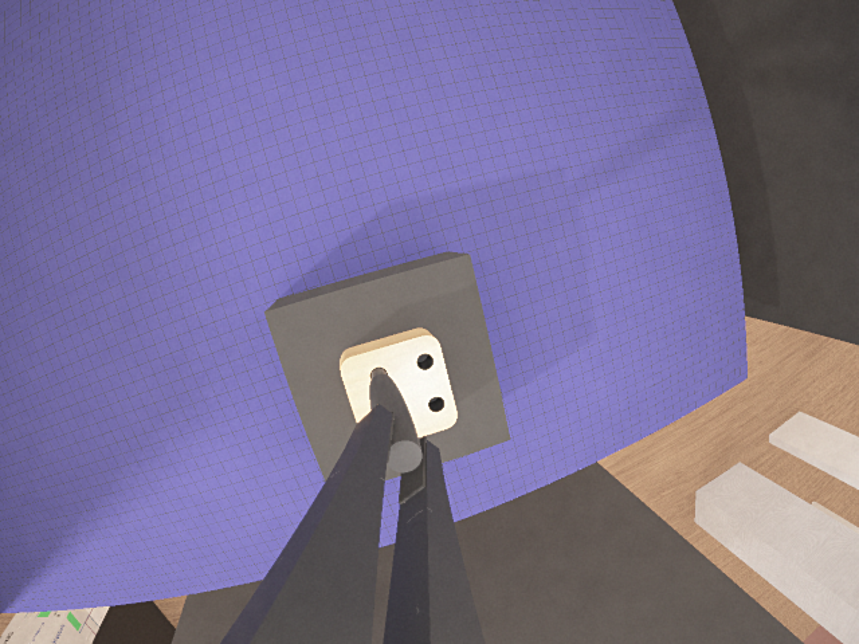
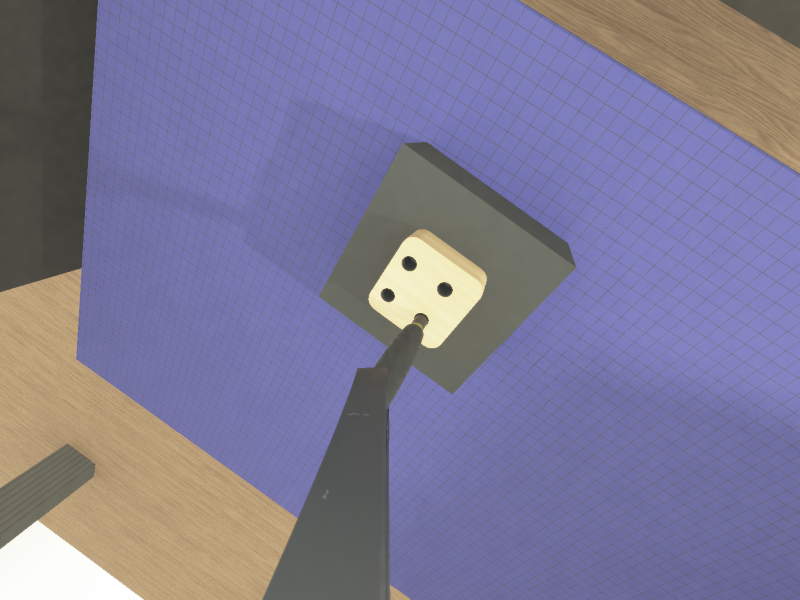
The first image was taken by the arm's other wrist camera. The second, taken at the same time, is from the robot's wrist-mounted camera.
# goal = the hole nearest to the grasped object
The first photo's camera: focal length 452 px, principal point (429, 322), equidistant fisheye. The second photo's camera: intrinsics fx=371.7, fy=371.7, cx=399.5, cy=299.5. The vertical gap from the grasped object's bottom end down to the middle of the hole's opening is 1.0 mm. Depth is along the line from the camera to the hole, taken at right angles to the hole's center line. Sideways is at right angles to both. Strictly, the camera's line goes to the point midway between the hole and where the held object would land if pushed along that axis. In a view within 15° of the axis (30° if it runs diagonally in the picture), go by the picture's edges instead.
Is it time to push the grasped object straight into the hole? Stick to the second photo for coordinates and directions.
Yes. It's lined up and straight, so push it straight in.
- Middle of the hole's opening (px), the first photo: (378, 375)
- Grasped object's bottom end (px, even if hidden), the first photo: (378, 375)
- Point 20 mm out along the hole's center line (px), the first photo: (382, 387)
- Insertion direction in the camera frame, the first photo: [-0.19, -0.18, 0.96]
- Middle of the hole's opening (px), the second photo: (421, 319)
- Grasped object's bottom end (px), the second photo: (420, 320)
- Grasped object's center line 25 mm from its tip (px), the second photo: (409, 340)
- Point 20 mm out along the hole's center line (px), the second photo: (412, 335)
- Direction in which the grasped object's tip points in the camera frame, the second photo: [0.31, -0.38, 0.87]
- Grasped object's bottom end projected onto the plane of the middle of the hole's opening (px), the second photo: (421, 320)
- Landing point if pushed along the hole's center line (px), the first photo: (378, 375)
